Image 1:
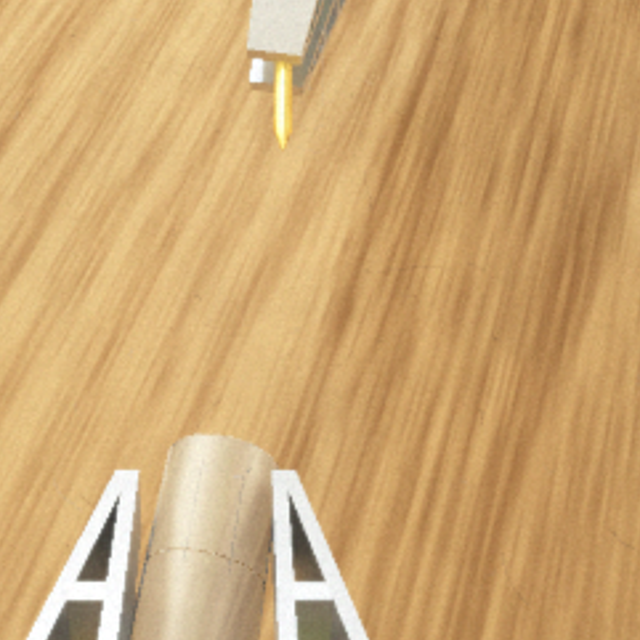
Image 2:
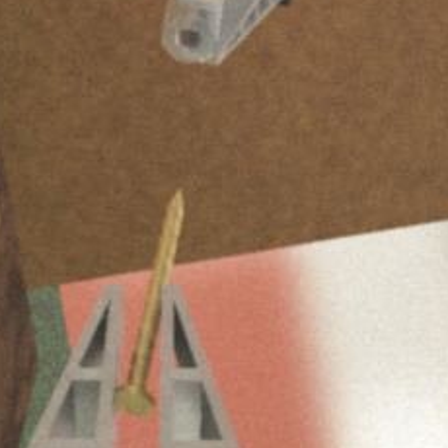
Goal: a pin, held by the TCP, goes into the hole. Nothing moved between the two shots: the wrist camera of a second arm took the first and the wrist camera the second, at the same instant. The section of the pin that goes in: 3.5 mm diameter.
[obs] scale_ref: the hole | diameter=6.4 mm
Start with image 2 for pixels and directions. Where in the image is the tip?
(179, 189)
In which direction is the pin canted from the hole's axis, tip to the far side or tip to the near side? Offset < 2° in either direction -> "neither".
Near side
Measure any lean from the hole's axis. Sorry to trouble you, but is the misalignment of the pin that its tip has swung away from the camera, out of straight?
No
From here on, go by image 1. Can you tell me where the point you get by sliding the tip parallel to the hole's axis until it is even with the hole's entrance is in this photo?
(232, 447)
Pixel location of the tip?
(282, 149)
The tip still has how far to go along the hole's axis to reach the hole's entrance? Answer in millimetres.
57.0 mm
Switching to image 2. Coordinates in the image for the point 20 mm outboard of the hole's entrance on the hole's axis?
(180, 84)
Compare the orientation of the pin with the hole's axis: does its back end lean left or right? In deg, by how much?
3° left
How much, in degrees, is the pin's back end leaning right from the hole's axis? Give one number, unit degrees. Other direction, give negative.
-3
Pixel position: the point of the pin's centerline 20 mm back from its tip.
(160, 277)
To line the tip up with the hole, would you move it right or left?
Left
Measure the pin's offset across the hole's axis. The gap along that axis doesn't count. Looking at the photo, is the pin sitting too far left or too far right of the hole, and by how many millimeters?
Too far right, 4.3 mm
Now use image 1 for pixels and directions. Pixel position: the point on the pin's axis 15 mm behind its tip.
(283, 96)
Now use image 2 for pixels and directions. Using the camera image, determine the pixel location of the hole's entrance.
(188, 39)
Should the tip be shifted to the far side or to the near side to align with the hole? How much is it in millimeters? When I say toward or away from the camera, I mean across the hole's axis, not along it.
2.0 mm to the far side
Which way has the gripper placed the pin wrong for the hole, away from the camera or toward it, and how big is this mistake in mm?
Toward the camera, 2.0 mm.
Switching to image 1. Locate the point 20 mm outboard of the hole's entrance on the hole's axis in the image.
(245, 339)
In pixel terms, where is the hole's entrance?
(224, 462)
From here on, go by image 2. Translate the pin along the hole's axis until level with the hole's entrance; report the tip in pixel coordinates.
(204, 36)
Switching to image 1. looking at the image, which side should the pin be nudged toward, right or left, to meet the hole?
left
